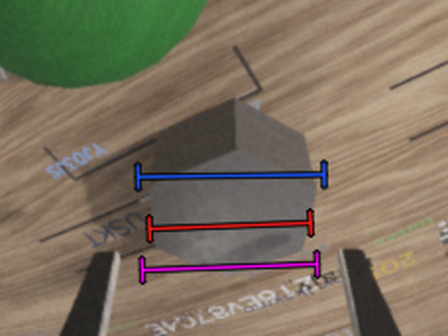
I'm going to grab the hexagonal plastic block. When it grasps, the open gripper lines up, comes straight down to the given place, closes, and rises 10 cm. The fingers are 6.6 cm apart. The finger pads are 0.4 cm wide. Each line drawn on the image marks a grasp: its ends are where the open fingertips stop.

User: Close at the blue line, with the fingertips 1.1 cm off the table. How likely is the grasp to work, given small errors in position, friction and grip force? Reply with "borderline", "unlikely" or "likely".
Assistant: likely
